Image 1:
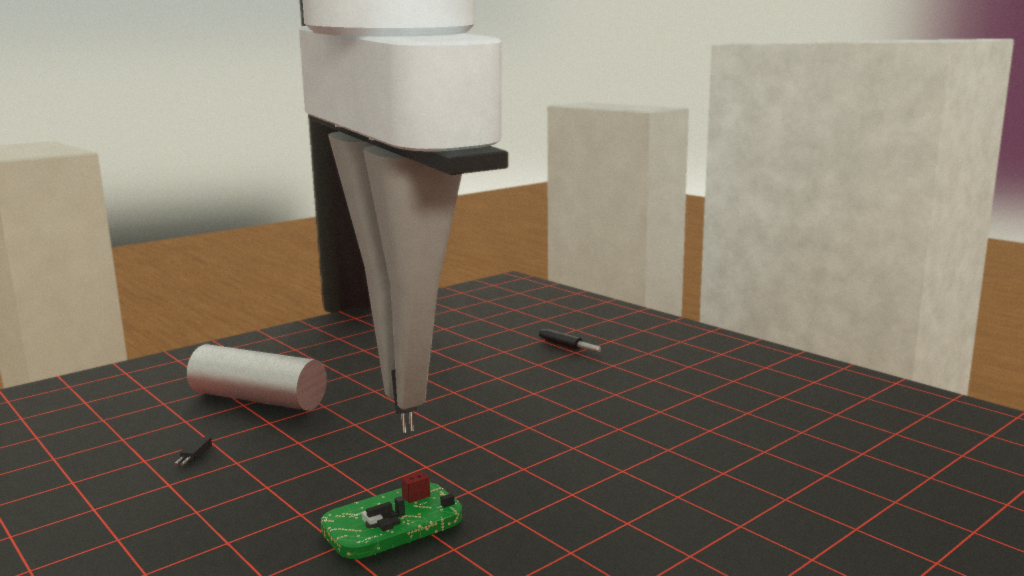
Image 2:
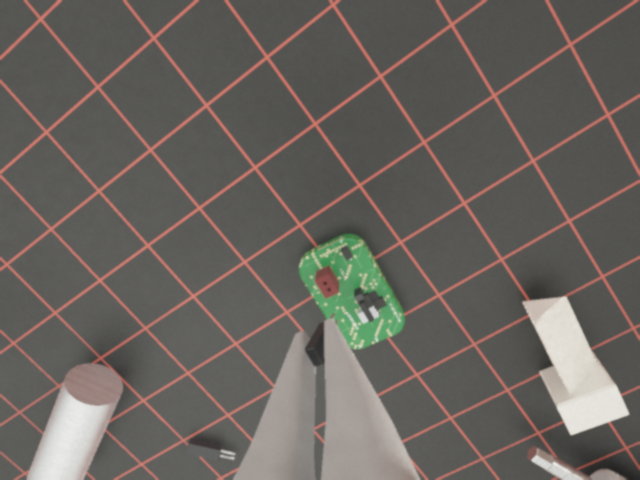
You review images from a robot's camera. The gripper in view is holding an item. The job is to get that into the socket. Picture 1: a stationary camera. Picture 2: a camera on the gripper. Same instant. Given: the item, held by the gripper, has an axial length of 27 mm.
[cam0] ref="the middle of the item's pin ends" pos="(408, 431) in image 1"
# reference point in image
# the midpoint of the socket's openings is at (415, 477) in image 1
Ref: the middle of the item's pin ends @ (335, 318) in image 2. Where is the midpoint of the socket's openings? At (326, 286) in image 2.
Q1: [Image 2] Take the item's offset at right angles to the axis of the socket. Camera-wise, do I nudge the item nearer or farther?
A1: nearer
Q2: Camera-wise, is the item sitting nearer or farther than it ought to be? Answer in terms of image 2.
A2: farther
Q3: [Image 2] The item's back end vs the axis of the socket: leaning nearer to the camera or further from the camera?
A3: Further
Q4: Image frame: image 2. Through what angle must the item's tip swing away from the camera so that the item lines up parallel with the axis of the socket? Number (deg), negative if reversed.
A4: 5
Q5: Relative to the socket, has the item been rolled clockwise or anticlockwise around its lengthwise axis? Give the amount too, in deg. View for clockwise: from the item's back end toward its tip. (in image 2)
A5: Clockwise, 2°
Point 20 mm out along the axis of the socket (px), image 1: (413, 435)
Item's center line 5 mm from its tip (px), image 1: (407, 419)
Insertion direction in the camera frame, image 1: [0.02, 0.96, 0.27]
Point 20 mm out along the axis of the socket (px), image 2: (324, 308)
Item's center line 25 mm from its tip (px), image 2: (314, 354)
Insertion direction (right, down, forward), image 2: [0.07, -0.39, 0.92]
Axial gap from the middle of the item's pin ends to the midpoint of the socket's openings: 24 mm
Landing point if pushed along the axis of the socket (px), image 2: (337, 290)
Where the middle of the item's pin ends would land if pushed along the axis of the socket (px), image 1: (411, 482)
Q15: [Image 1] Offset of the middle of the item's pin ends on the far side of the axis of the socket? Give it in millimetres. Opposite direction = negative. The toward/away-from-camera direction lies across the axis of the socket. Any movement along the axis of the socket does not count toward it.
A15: -5
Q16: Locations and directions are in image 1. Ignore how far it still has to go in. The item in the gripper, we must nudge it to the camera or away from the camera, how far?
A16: Away from the camera, 5 mm.
